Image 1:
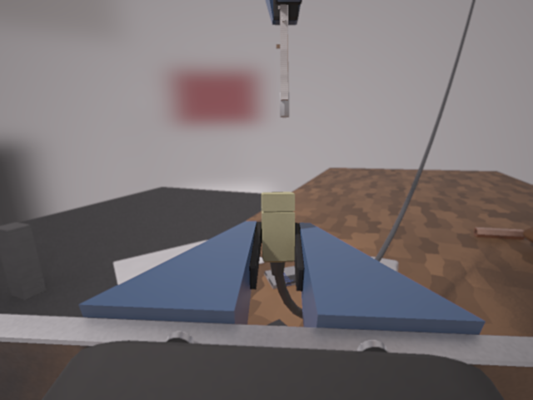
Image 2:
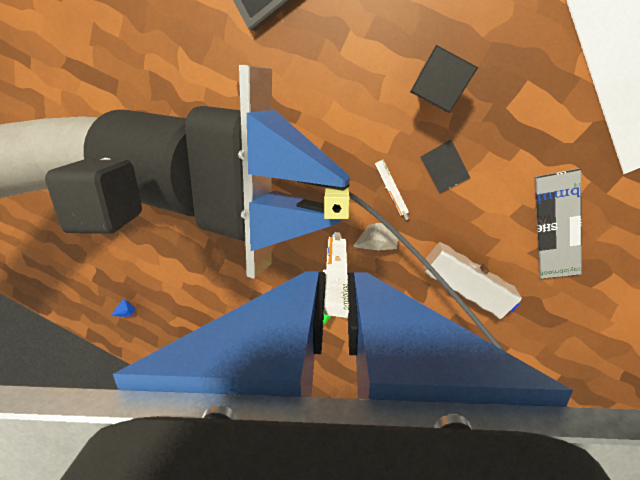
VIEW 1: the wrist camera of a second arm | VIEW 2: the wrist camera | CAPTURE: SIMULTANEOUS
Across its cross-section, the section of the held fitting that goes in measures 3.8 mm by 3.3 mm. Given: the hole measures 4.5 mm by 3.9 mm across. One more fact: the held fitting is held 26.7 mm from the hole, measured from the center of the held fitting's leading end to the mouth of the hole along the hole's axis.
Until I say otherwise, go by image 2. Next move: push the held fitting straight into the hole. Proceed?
Not yet. Twist the held fitting 8° counterclockwise, as seen from its back end. Shift the held fitting 2.8 mm closer to the camera. Then guide it straight in.
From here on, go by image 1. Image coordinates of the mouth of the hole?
(277, 192)
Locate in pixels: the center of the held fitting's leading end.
(284, 116)
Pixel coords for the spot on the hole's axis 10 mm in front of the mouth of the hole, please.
(277, 164)
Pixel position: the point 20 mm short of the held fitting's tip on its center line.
(284, 58)
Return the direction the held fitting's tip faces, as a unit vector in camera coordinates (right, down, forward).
[0.01, 1.00, 0.07]
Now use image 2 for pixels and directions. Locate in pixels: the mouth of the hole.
(336, 208)
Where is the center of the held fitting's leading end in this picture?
(336, 235)
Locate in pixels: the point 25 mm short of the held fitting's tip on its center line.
(336, 265)
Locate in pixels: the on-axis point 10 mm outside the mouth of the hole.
(336, 215)
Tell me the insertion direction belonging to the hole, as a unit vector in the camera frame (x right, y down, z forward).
[0.05, -0.41, 0.91]
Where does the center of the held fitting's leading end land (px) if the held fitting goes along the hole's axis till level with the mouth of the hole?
(337, 214)
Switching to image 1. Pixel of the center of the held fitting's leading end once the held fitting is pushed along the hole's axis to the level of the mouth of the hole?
(284, 192)
